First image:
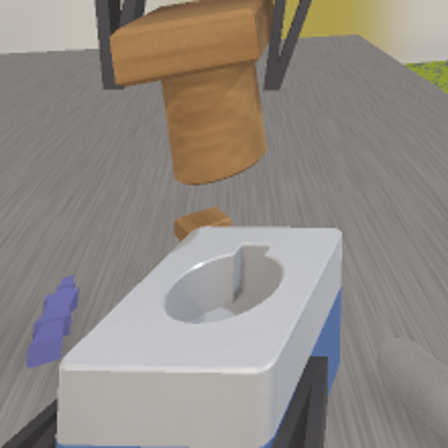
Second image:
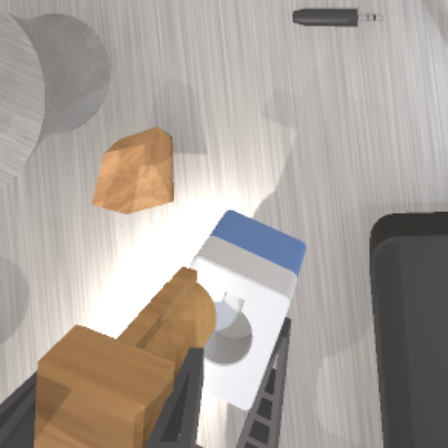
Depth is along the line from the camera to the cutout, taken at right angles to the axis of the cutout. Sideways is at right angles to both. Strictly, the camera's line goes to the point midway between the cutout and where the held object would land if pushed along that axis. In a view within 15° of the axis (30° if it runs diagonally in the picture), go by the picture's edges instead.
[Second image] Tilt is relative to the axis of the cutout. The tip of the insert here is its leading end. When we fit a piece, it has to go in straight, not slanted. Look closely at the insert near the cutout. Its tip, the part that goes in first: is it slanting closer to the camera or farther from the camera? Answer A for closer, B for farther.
A

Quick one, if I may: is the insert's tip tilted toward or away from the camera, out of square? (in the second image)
Toward

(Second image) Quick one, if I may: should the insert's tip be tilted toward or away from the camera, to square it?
Away

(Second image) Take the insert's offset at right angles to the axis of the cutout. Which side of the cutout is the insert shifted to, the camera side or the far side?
The camera side, 13.5 mm.

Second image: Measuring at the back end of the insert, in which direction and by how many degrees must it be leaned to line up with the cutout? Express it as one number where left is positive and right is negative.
-6°

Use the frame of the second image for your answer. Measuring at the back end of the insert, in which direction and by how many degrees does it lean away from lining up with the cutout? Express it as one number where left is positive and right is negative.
+6°

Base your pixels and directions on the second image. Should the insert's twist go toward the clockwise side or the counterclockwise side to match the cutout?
clockwise

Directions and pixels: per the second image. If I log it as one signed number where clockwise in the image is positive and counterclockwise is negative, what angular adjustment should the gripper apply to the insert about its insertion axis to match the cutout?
15°

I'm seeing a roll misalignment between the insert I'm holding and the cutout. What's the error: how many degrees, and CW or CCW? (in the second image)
15° CCW

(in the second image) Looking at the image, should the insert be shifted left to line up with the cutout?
No

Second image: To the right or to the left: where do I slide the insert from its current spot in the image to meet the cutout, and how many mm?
To the right, 10.3 mm
